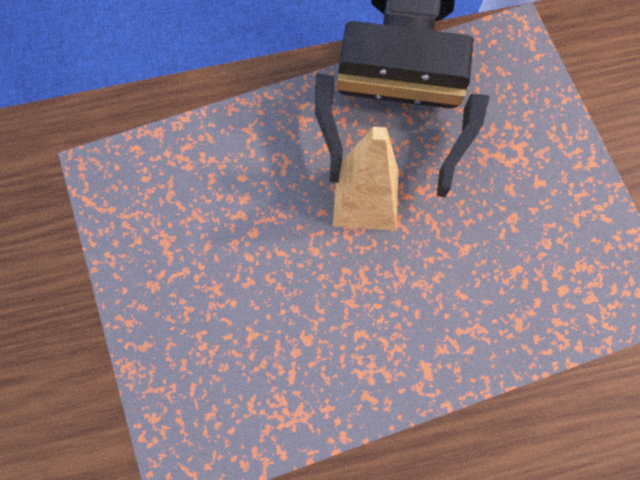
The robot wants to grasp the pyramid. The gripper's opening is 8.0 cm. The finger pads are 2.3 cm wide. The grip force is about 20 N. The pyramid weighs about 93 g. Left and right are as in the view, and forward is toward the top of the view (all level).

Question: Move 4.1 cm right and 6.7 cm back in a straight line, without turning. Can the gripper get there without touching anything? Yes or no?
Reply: No
